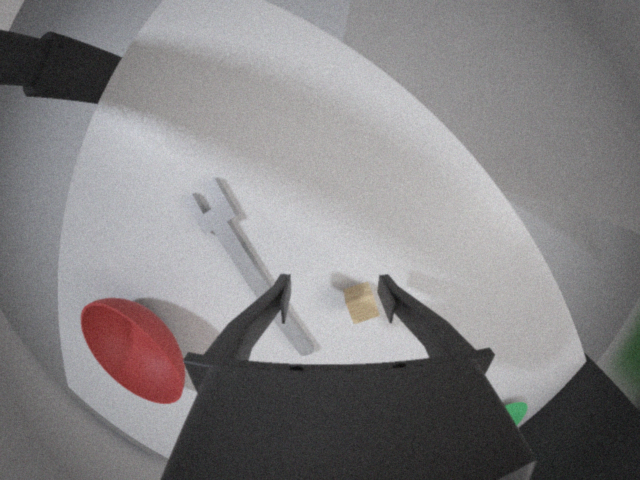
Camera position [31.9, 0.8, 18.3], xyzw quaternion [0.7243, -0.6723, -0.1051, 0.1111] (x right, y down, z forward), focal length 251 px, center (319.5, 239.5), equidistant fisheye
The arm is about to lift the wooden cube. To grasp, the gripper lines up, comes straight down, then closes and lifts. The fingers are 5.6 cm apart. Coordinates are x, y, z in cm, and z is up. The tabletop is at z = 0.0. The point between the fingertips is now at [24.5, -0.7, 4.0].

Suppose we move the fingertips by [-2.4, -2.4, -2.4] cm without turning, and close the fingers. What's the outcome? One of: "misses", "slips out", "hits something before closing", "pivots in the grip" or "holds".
holds

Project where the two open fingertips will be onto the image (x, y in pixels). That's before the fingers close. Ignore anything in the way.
[324, 298] and [395, 297]

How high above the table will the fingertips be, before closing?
1.6 cm

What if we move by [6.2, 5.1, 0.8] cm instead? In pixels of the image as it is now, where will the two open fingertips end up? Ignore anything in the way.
[206, 183] and [303, 180]

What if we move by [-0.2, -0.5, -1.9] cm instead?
[300, 273] and [378, 274]

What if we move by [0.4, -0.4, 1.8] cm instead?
[295, 291] and [392, 291]

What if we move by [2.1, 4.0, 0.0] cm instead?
[229, 247] and [318, 248]

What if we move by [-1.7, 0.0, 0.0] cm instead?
[290, 305] and [373, 305]
